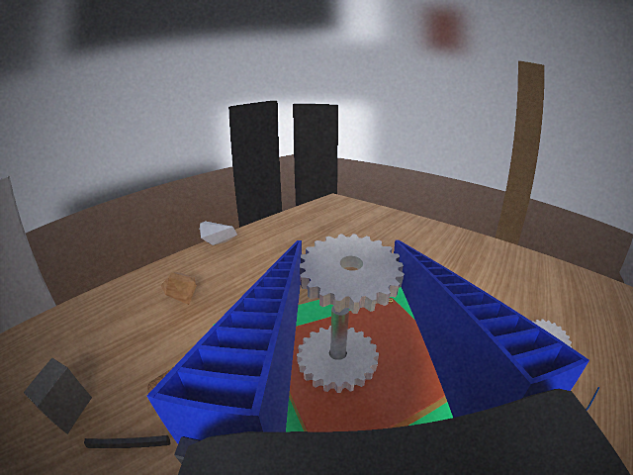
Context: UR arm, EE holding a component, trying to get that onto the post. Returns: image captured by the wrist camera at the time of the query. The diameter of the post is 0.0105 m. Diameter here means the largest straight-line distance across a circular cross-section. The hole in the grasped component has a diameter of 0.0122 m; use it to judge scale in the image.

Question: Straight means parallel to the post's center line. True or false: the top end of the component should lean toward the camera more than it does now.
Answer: False
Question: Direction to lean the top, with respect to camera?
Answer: Away from the camera.
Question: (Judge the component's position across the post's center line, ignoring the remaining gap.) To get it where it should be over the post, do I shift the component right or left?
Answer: left
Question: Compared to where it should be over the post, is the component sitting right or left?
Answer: right
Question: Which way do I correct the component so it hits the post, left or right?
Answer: left
